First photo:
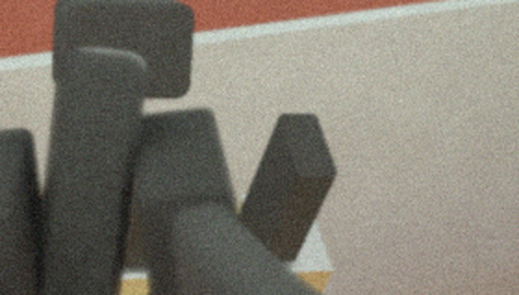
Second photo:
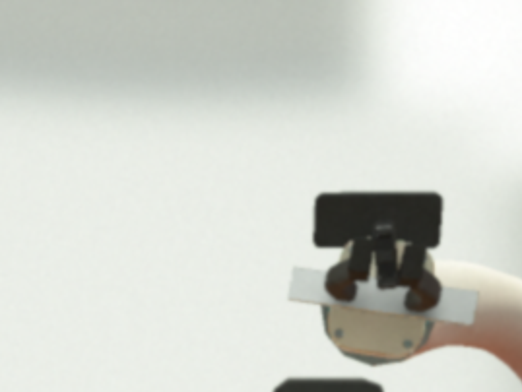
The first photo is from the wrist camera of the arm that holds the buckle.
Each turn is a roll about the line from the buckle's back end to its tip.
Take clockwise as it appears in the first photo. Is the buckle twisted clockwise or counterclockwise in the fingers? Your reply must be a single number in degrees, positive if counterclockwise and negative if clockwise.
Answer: -13.3
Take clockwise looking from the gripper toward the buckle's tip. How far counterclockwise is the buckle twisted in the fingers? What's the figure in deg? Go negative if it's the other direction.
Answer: -13.3
